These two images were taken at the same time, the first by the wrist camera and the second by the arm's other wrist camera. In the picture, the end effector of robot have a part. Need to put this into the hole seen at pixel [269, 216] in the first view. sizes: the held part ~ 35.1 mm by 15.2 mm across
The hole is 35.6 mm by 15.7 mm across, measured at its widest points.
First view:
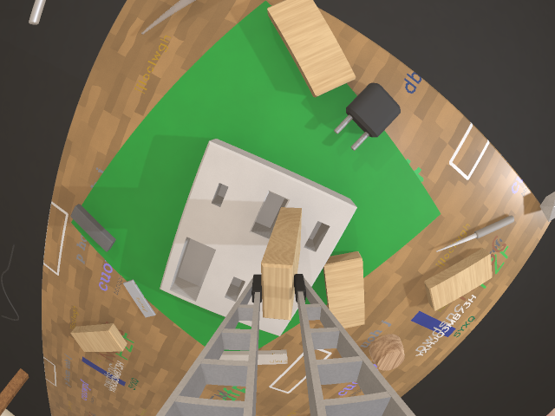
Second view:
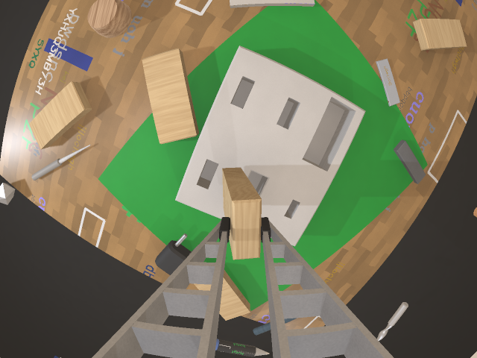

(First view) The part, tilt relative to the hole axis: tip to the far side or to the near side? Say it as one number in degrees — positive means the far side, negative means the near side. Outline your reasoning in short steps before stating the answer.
Tip at [291, 229]
50 mm back along its center line: [283, 263]
If it were straight, that would be at [293, 260]
The difference has a component of 2.8 px to the far side
At about 1.47 px/mm, that's 2.8 / 1.47 = 1.9 mm
Its tail end leans asin(1.9 / 50) = 2° that way, so its tip points to the near side
=> -2

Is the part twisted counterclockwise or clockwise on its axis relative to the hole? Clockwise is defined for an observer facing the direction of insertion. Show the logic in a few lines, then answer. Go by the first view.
Across its tip, its midline runs from [282, 228] to [299, 229]
Matched to the hole, that would run from [283, 225] to [298, 232]
So it's rolled about 24° counterclockwise
=> counterclockwise

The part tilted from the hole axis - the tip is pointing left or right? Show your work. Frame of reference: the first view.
Tip at [291, 229]
50 mm back along its center line: [283, 263]
If it were straight, that would be at [293, 260]
The difference has a component of 10.0 px left
At about 1.69 px/mm, that's 10.0 / 1.69 = 5.9 mm
Its tail end leans asin(5.9 / 50) = 7° that way, so its tip points right
=> right

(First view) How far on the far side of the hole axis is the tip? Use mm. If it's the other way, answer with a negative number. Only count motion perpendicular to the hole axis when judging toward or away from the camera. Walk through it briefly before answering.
The first view: tip at [291, 229], hole at [269, 216]
The second view: tip at [231, 188], hole at [251, 192]
Let g be the gap along the axis, d the offset away from the first view's camera, and s the offset to the right in the first view
s ≈ 16.8 mm
In the first view it looks 7.3 mm out along the axis: 0.34 g + 0.93 d - 0.11 s = 7.3
In the second view it looks -6.4 mm out along the axis: 0.34 g - 0.93 d - 0.16 s = -6.4
Solving: g = 8.0 mm, d = 6.9 mm
=> 6.9
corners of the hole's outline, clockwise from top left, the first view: [269, 192], [288, 200], [269, 239], [250, 231]
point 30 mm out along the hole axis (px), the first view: [267, 231]
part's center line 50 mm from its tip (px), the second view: [239, 210]
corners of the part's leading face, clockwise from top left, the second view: [223, 169], [239, 168], [239, 205], [224, 206]
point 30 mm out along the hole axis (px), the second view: [253, 206]
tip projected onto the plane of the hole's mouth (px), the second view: [231, 185]
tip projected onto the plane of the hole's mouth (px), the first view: [290, 225]

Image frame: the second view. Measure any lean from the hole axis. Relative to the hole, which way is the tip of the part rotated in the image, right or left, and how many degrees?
Left, 7 degrees

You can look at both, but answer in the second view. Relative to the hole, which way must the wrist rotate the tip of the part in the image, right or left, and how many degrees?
Right, 7 degrees
